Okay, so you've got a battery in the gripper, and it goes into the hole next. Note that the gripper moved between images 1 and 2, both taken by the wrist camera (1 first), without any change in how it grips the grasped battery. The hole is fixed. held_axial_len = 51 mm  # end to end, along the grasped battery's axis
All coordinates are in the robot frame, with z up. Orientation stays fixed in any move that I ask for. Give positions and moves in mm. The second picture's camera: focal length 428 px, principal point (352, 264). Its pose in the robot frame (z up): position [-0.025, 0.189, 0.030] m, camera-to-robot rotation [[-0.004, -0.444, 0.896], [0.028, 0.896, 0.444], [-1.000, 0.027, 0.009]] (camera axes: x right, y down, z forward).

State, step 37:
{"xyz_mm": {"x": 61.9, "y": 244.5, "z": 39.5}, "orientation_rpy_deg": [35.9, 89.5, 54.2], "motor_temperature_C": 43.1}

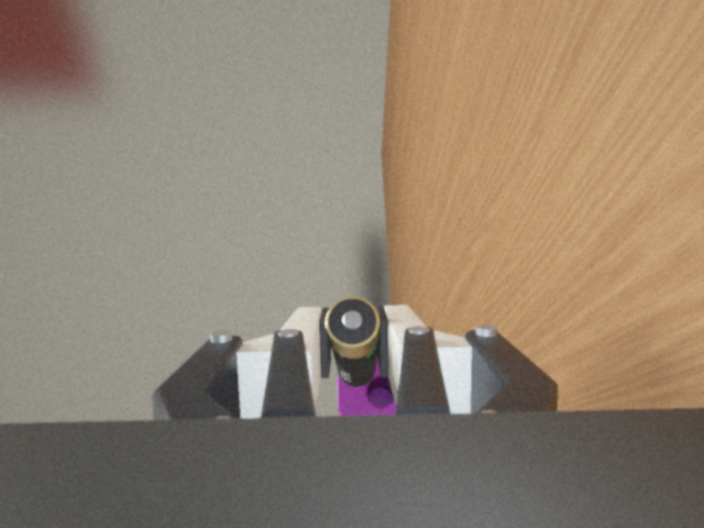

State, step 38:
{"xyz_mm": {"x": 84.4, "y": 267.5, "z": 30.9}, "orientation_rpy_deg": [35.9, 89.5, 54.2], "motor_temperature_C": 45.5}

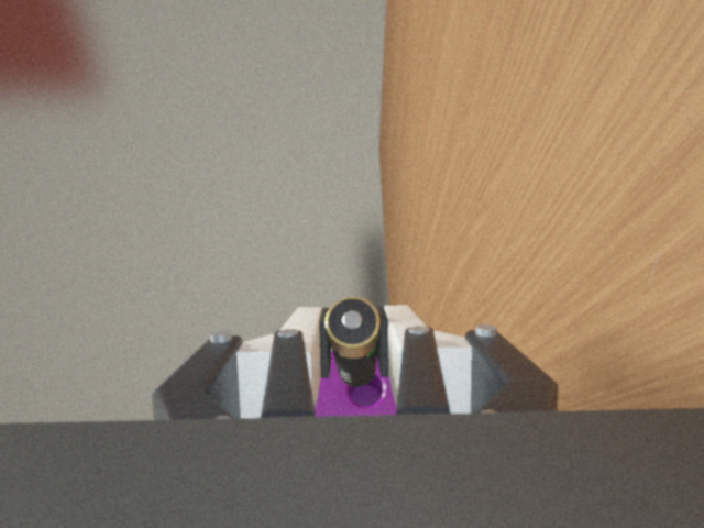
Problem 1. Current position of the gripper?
{"x": 84.4, "y": 267.5, "z": 30.9}
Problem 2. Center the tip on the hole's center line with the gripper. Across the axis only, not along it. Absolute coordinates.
{"x": 82.4, "y": 269.0, "z": 27.5}
